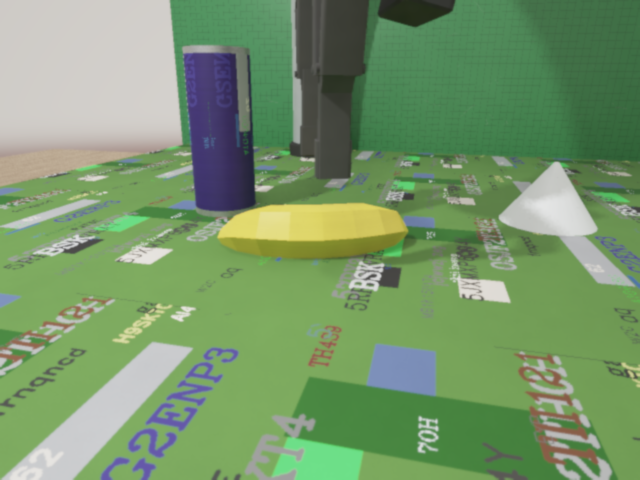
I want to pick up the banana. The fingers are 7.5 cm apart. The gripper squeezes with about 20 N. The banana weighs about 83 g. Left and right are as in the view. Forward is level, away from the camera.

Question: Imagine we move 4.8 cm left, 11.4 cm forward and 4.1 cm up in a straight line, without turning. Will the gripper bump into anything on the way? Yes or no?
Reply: No
